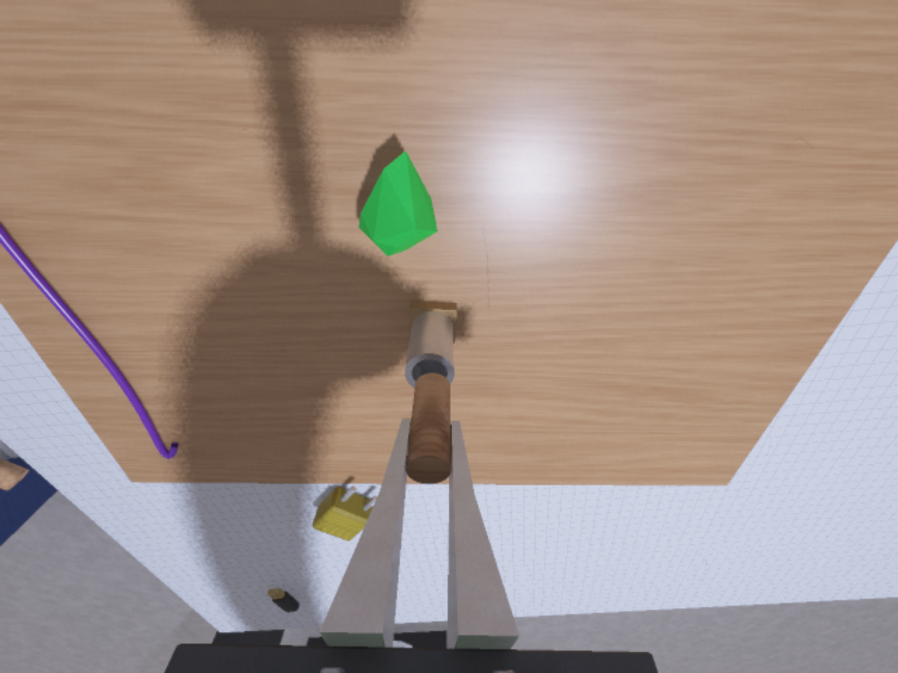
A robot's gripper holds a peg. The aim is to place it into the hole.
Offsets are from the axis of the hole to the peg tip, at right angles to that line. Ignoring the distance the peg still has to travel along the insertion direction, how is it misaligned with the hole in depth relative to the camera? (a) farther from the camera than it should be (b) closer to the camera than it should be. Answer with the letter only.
a

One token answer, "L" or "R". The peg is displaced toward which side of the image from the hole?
R
